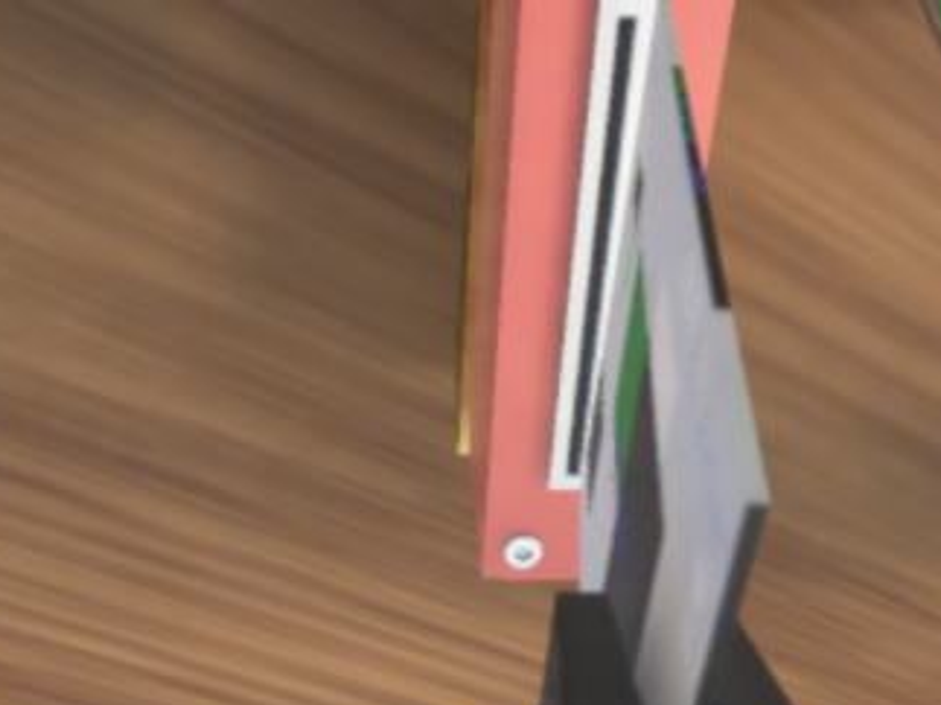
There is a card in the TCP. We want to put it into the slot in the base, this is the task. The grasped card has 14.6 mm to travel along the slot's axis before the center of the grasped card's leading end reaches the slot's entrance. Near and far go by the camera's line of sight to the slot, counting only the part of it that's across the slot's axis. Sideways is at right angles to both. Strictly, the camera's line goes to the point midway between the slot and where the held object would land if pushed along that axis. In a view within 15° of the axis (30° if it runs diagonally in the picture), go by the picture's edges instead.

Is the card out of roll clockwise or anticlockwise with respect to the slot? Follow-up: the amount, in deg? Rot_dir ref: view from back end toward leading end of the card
1° clockwise
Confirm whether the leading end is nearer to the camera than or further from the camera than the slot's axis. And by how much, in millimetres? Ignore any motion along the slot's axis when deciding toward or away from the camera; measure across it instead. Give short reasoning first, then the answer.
Leading end at (617, 276), slot at (597, 275)
Gap along the axis ≈ 14.6 mm
Pushed straight in, it lands at (600, 227)
Its miss has a component of 42.8 px nearer to the camera
Scale that way ≈ 8.11 px/mm
Offset = 42.8 / 8.11 = 5.3 mm
Final answer: 5.3 mm nearer
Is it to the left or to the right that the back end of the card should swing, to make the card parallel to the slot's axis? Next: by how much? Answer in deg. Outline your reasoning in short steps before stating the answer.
Leading end at (617, 276)
50 mm back along its center line: (628, 544)
If it were straight, that would be at (712, 537)
The difference has a component of 82.0 px to the left
At about 13.7 px/mm, that's 82.0 / 13.7 = 6.0 mm
Its back end leans asin(6.0 / 50) = 7° that way, so its leading end points to the right
Final answer: 7° right
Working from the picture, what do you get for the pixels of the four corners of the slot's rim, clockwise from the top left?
(618, 23), (635, 23), (580, 472), (566, 472)
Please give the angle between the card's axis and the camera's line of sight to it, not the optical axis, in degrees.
23
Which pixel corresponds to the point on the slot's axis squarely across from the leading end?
(614, 326)
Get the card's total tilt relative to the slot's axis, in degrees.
7
